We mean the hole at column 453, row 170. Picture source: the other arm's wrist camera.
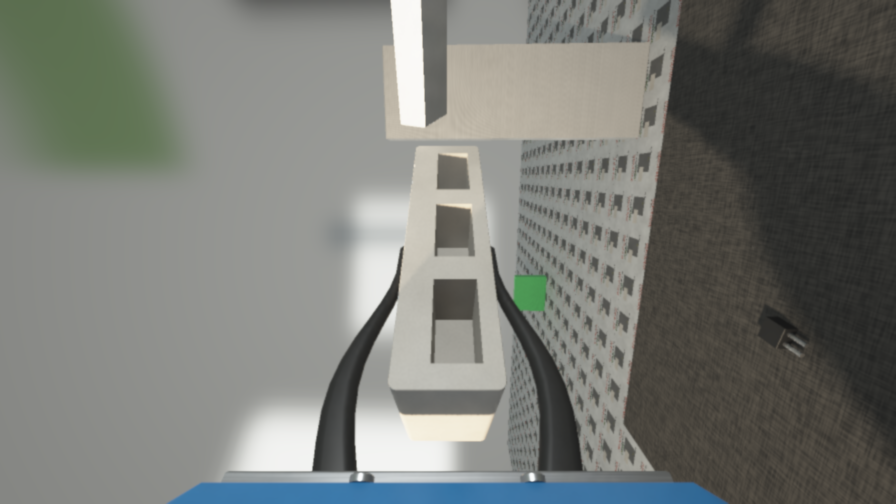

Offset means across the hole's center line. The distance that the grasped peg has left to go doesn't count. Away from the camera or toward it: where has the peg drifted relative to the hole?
Away from it
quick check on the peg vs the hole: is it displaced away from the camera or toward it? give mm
away from the camera, 50.3 mm
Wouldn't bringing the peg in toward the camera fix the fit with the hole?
Yes
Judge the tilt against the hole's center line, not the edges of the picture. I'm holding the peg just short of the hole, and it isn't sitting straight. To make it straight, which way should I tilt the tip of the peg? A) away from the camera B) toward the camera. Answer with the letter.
A
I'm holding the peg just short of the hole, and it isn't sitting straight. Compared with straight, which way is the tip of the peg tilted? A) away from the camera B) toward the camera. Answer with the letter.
B
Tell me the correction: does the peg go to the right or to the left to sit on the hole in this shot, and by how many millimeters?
To the right, 15.4 millimeters
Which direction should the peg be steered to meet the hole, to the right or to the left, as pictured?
It should be steered to the right.
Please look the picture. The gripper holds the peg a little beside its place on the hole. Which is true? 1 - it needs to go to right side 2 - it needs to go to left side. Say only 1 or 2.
1
